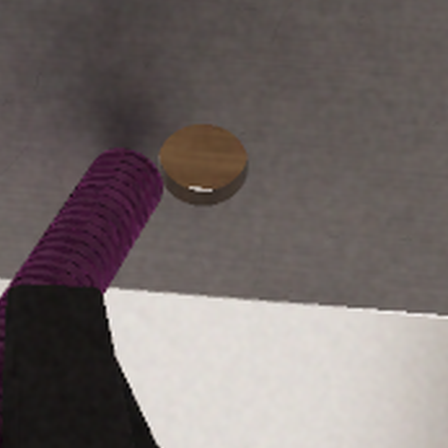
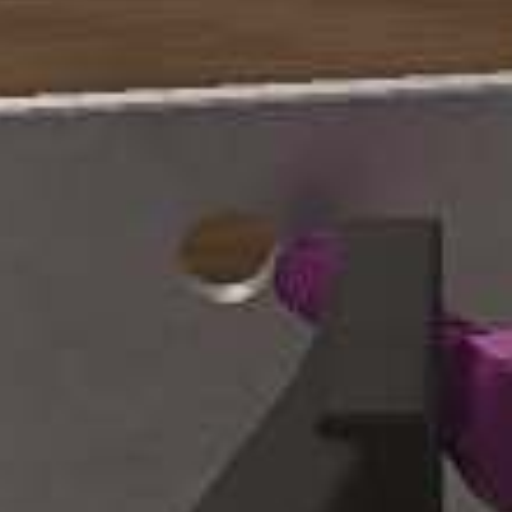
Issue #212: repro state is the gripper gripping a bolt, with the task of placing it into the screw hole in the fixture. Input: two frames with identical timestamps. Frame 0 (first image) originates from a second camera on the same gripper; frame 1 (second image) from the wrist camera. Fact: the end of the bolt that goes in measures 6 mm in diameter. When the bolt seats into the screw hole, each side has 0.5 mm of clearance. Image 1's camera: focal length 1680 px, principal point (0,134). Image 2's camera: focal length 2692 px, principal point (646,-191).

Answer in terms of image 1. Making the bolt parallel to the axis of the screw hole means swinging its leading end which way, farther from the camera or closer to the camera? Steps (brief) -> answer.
Leading end at (127,179)
10 mm back along its center line: (81,252)
If it were straight, that would be at (120,241)
The difference has a component of 16.9 px farther from the camera
At about 12.58 px/mm, that's 16.9 / 12.58 = 1.3 mm
Its rear end leans asin(1.3 / 10) = 7° that way, so its leading end points closer to the camera
So: Farther

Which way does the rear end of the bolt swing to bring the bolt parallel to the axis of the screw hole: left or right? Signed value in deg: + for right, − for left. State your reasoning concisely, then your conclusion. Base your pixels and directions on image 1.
Leading end at (127,179)
10 mm back along its center line: (81,252)
If it were straight, that would be at (120,241)
The difference has a component of 38.9 px left
At about 14.26 px/mm, that's 38.9 / 14.26 = 2.7 mm
Its rear end leans asin(2.7 / 10) = 16° that way, so its leading end points right
So: 16
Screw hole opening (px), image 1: (202,165)
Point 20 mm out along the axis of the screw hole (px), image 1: (199,293)
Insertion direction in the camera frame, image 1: [0.12, -0.41, 0.90]
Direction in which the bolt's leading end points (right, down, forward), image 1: [0.39, -0.49, 0.78]
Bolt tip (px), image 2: (310,272)
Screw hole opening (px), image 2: (227,256)
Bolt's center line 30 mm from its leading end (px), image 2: (478,385)
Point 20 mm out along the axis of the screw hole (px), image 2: (240,376)
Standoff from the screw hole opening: 3.7 mm
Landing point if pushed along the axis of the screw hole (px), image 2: (306,251)
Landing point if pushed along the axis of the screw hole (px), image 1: (130,159)

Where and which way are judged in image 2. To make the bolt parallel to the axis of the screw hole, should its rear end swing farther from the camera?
Yes

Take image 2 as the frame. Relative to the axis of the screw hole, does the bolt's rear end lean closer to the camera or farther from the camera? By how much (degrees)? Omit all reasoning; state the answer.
Closer, 6°

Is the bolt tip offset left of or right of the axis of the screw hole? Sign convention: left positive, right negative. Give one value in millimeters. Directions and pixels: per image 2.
-5.6

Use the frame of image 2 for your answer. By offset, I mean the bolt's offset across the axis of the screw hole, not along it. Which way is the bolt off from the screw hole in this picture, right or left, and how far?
Right, 5.6 mm
